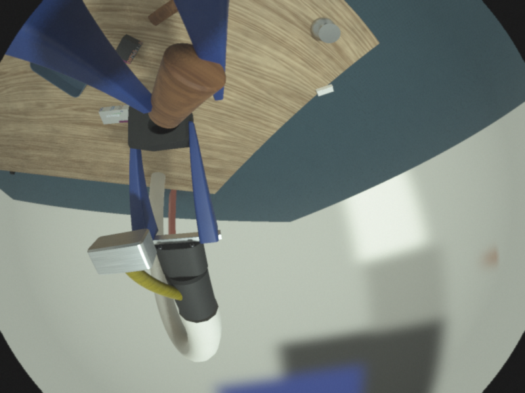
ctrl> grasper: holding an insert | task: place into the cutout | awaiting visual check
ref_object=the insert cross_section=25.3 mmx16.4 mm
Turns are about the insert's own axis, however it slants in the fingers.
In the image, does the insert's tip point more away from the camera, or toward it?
away
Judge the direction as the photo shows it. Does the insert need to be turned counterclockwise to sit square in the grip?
yes
